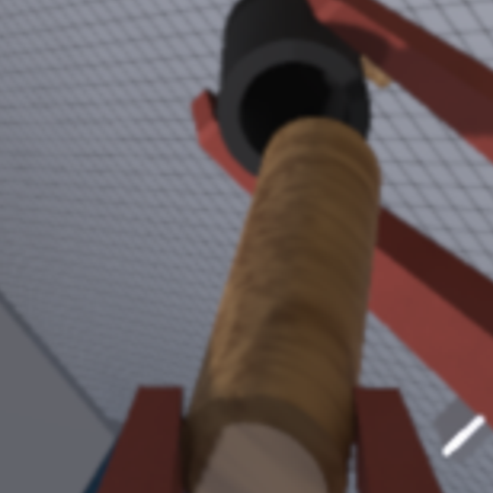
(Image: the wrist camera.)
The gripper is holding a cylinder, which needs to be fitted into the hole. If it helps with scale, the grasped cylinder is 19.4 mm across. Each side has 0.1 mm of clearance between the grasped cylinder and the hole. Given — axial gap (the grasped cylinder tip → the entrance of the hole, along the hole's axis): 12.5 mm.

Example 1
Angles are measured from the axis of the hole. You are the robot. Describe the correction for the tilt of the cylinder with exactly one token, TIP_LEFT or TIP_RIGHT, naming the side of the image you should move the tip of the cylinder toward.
TIP_LEFT

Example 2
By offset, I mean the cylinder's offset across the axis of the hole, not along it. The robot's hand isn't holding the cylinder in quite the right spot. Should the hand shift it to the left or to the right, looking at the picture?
It should shift it to the left.

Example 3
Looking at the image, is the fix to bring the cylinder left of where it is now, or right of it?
The fix is to bring it left.

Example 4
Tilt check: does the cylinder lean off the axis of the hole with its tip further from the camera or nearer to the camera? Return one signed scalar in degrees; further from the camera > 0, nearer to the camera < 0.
-1

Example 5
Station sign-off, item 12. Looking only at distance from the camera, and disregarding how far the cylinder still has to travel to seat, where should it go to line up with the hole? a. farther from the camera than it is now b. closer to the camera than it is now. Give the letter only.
b

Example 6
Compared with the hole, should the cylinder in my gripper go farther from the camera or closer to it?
It should go closer to the camera.

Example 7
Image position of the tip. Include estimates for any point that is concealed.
[323, 167]

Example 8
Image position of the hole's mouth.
[294, 114]

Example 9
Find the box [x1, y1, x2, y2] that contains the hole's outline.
[238, 61, 350, 167]

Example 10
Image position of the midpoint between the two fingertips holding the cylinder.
[268, 424]

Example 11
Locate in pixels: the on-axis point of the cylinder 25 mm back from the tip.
[303, 265]

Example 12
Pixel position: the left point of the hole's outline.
[238, 118]

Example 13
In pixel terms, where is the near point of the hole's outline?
[289, 61]

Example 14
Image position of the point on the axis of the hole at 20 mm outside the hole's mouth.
[298, 177]

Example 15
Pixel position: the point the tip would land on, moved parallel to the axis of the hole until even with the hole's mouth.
[319, 128]

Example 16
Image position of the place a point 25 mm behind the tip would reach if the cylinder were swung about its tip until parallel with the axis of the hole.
[333, 262]
